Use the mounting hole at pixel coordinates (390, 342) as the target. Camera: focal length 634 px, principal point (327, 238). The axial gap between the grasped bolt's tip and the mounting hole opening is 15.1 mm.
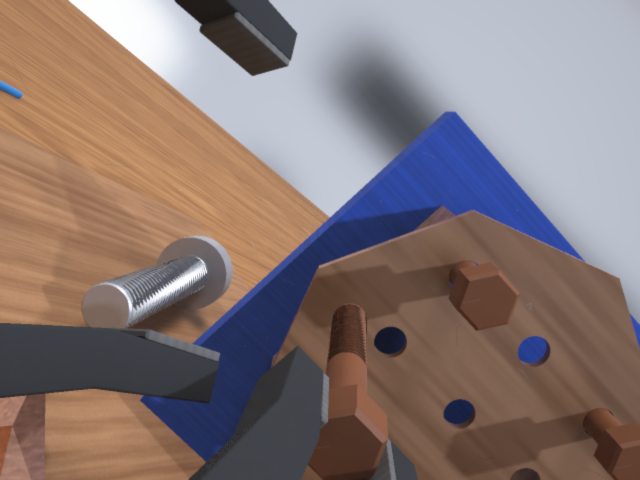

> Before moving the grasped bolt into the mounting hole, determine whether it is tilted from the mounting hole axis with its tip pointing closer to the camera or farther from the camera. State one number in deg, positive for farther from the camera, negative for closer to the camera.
-3
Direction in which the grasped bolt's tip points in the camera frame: [0.06, -0.26, 0.96]
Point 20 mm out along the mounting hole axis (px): (398, 367)
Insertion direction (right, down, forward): [-0.02, -0.20, 0.98]
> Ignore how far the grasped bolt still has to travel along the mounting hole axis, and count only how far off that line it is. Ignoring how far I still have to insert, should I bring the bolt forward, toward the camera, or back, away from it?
I should bring it back.
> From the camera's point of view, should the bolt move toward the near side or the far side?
Toward the far side.
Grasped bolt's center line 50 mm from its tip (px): (344, 409)
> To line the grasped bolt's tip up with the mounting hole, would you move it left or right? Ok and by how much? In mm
Right, 10.1 mm
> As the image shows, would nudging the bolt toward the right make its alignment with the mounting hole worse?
No
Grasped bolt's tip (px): (349, 318)
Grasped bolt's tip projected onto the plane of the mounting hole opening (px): (347, 302)
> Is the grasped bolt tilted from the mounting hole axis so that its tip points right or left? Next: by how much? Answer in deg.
Right, 5 deg
